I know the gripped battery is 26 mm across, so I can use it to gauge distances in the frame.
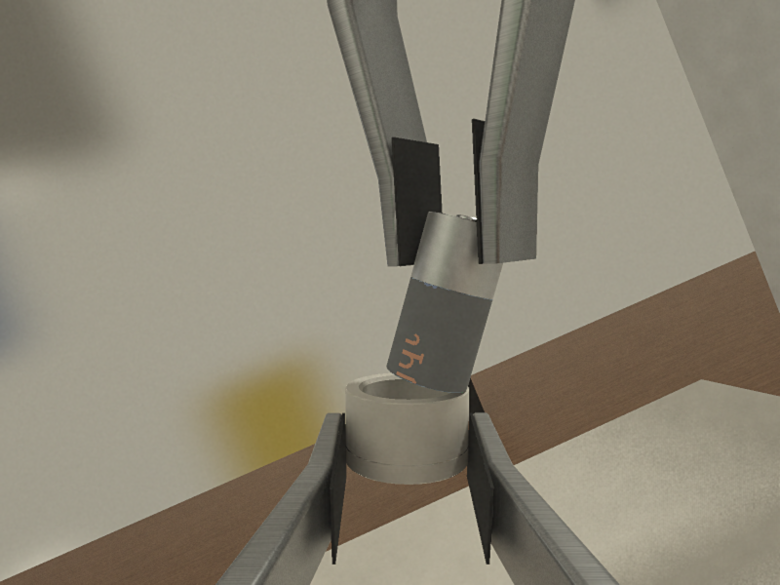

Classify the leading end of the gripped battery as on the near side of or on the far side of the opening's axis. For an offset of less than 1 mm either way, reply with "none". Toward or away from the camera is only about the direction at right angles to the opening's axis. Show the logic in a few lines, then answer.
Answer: Leading end at (426, 378), opening at (406, 386)
Gap along the axis ≈ 3.6 mm
Pushed straight in, it lands at (426, 389)
Its miss has a component of 3.1 px to the near side
Scale that way ≈ 0.8 px/mm
Offset = 3.1 / 0.8 = 3.9 mm
Answer: Near side
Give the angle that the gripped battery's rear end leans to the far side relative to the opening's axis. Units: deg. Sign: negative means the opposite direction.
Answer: 0
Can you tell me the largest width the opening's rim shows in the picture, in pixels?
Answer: 89
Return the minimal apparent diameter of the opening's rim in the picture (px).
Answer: 23
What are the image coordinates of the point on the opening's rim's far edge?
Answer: (407, 375)
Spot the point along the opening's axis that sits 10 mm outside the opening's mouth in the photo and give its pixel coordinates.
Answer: (407, 355)
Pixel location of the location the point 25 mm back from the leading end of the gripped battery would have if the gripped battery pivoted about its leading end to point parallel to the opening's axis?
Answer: (426, 298)
